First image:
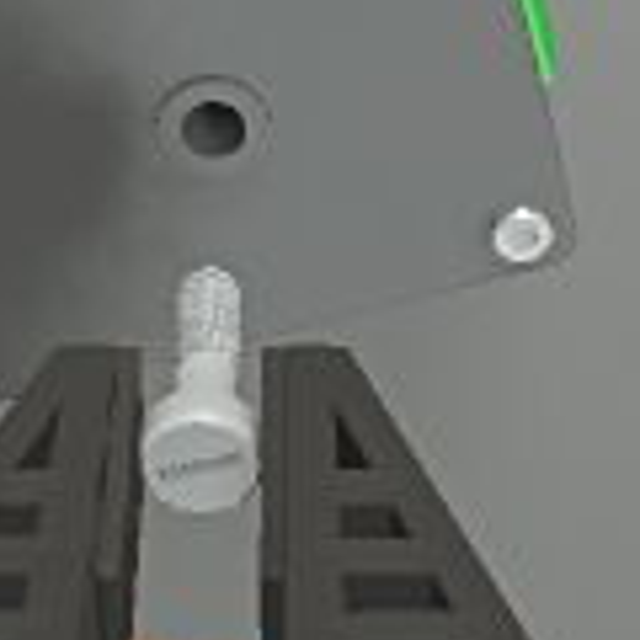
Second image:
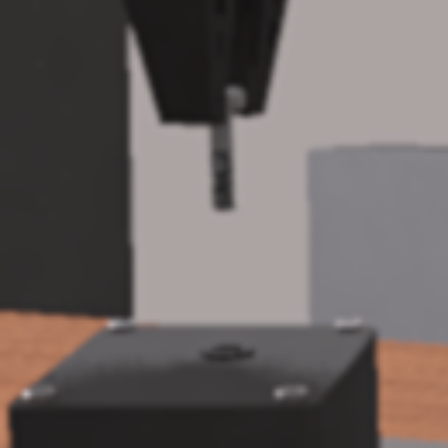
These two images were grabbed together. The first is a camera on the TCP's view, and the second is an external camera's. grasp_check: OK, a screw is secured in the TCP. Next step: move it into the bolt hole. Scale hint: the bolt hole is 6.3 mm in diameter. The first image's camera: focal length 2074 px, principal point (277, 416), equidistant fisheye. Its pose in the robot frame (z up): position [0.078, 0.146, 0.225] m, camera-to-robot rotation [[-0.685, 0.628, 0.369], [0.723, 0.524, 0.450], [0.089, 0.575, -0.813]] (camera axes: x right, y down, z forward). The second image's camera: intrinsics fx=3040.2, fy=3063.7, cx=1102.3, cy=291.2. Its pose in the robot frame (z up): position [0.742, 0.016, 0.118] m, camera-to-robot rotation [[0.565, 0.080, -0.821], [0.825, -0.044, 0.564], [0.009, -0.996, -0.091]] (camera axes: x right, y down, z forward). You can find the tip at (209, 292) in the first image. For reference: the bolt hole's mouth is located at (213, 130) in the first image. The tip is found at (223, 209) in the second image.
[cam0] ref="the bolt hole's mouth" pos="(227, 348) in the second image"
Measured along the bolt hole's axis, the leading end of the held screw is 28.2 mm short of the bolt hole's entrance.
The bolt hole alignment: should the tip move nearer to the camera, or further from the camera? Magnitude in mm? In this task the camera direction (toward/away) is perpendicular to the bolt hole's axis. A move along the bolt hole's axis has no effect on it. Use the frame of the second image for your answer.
0 mm

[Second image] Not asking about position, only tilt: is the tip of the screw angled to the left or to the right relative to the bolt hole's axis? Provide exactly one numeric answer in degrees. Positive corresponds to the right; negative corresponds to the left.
0
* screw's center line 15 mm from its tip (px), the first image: (204, 398)
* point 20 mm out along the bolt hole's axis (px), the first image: (207, 241)
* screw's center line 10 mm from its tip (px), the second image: (221, 159)
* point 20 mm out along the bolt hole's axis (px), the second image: (224, 250)
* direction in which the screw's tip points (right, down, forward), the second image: [-0.02, 0.98, 0.18]
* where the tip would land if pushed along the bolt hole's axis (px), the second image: (228, 348)
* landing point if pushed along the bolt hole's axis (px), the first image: (217, 129)
